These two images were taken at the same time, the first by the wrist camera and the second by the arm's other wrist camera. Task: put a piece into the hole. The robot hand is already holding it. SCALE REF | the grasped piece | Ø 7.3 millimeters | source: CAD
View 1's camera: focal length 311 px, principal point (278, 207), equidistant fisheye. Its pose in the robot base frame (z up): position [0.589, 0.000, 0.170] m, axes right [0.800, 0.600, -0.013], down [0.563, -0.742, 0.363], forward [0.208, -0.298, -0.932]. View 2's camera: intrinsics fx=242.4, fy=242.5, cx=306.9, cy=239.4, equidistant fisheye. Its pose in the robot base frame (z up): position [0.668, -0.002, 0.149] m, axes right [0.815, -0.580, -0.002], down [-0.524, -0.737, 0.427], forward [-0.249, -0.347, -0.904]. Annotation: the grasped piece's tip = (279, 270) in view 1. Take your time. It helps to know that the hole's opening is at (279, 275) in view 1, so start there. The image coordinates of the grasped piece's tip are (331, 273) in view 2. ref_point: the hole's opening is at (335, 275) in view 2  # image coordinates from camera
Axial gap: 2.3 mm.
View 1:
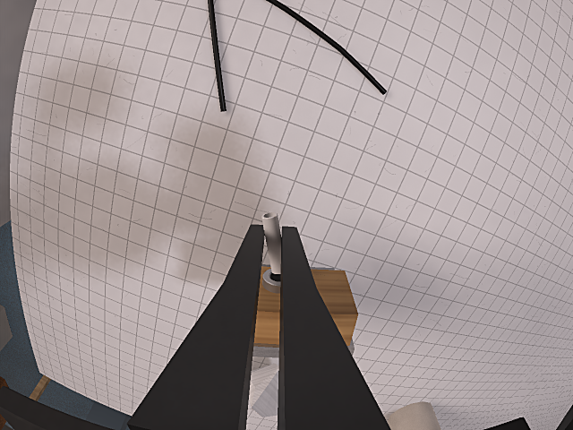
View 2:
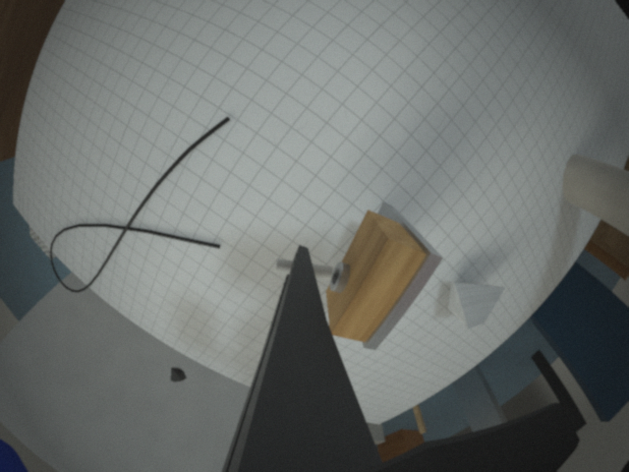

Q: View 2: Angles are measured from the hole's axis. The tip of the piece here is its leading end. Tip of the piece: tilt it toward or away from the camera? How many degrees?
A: Away, 8°

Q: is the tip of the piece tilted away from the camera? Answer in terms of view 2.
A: no

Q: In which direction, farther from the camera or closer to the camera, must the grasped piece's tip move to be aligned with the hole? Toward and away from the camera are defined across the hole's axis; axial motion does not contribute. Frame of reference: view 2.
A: Closer

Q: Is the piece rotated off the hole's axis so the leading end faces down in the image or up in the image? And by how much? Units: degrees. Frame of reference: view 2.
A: 10° up

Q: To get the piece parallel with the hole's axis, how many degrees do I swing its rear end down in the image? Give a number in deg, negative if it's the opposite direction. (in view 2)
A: -10

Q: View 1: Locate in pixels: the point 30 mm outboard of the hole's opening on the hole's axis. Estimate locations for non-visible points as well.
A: (283, 219)

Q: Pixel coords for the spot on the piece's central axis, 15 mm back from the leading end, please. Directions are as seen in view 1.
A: (274, 242)

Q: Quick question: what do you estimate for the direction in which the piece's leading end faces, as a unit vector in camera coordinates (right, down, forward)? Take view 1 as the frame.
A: [0.15, 0.93, 0.33]

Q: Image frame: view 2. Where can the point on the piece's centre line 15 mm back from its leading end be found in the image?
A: (302, 269)

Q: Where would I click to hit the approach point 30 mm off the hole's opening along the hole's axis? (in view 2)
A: (281, 257)

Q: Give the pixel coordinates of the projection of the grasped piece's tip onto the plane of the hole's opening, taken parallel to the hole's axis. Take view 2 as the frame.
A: (335, 274)

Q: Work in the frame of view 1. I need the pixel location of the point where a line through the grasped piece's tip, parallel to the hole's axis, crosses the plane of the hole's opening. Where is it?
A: (278, 274)

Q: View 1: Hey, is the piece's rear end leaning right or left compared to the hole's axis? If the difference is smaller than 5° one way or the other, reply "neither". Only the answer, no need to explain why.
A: Left
